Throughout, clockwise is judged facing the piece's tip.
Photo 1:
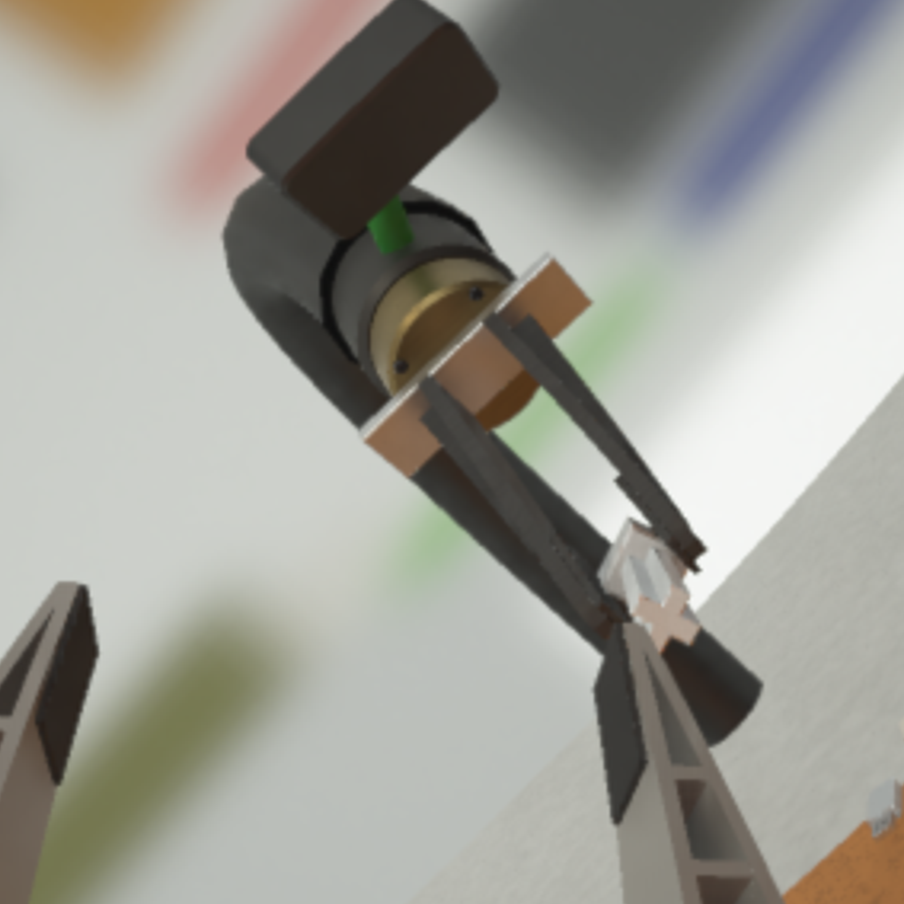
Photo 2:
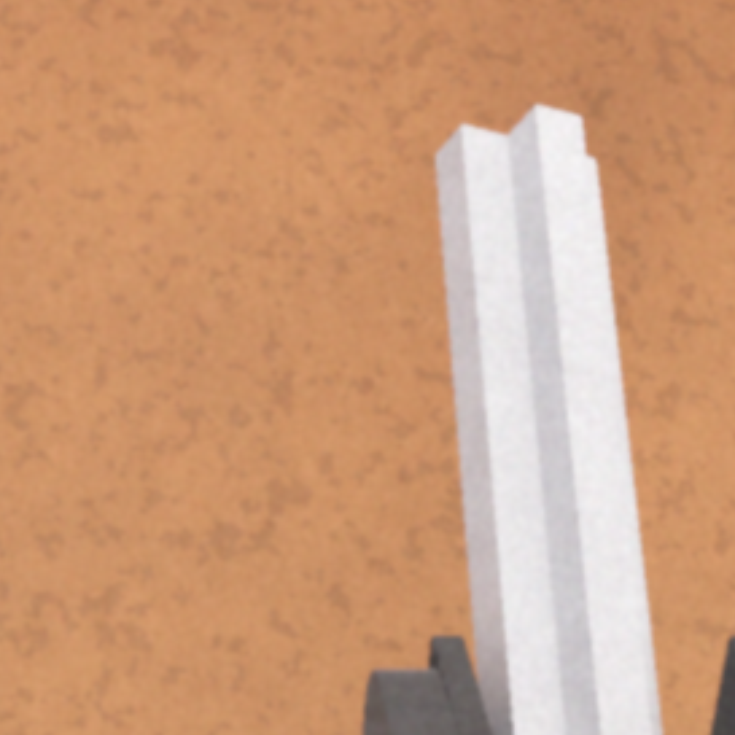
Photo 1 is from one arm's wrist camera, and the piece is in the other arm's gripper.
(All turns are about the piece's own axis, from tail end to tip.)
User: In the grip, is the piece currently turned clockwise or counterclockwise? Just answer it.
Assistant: counterclockwise
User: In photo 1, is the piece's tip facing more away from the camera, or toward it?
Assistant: toward
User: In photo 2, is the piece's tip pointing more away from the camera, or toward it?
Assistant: away
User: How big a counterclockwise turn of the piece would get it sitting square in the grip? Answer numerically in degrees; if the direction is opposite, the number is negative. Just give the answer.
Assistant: -21.3
